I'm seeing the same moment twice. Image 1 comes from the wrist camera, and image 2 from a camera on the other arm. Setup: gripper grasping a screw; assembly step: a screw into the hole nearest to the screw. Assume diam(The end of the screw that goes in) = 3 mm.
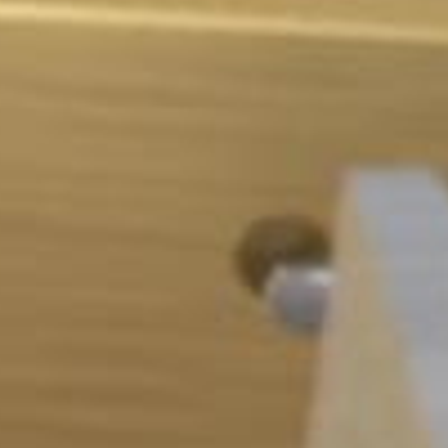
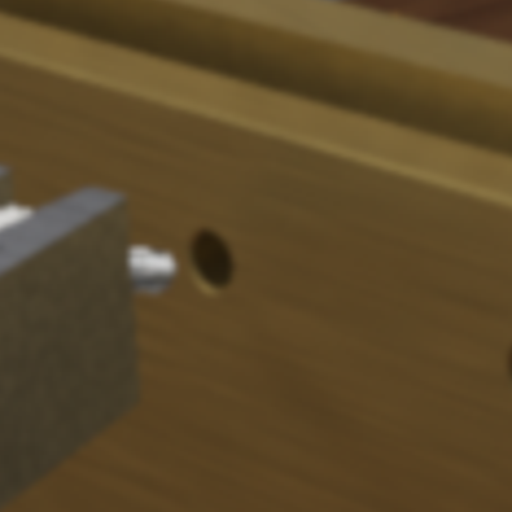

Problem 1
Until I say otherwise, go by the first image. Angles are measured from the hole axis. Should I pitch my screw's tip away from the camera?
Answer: No.

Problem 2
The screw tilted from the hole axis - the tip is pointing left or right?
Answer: left
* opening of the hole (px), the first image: [285, 263]
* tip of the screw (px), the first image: [295, 298]
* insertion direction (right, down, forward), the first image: [0.17, -0.30, 0.94]
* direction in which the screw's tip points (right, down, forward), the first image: [-0.17, 0.00, 0.99]
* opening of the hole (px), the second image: [210, 261]
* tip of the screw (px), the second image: [157, 271]
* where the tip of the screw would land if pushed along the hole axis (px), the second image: [210, 257]
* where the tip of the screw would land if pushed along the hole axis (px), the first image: [285, 257]
